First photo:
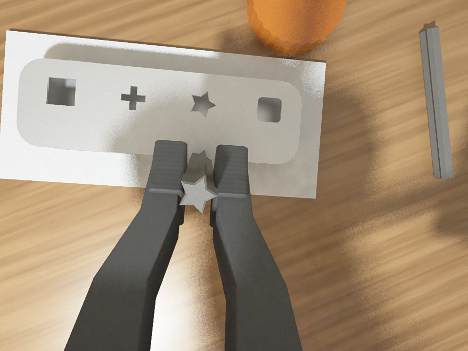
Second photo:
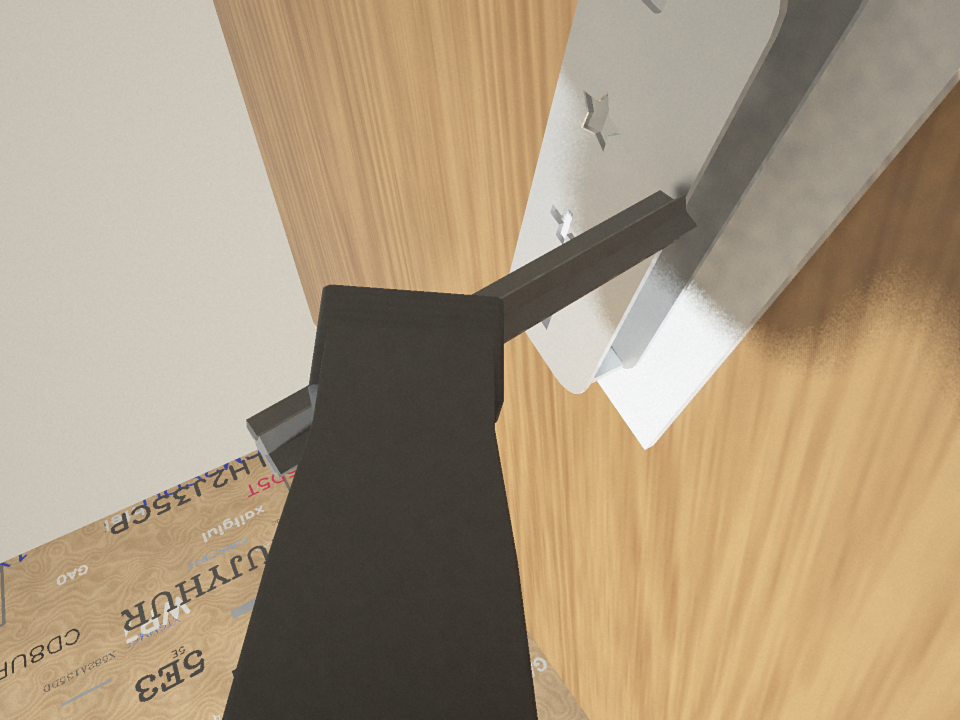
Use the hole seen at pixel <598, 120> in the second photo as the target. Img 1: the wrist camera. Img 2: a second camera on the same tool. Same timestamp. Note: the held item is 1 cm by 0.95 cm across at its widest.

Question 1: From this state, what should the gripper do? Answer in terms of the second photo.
Tilt the held item's rear end 6° up in the image and 4° away from the camera, pivoting on its tip. Shift the held item 21.8 mm up in the image and 15.8 mm away from the camera. Then push it straight in.
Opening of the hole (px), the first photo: (202, 103)
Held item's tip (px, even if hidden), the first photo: (200, 159)
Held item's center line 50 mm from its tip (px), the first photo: (199, 174)
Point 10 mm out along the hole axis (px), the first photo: (202, 100)
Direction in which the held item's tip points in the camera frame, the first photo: [-0.08, -0.14, 0.99]
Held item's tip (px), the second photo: (677, 212)
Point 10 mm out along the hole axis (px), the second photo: (557, 134)
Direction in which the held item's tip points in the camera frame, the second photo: [0.80, -0.48, 0.36]
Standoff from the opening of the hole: 0.6 mm
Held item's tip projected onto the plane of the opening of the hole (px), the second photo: (680, 211)
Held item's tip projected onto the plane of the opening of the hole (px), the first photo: (200, 159)
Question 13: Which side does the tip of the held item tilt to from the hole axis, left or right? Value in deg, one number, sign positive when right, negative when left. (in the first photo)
1
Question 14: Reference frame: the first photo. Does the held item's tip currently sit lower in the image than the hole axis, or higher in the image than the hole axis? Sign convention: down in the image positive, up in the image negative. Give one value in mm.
26.9
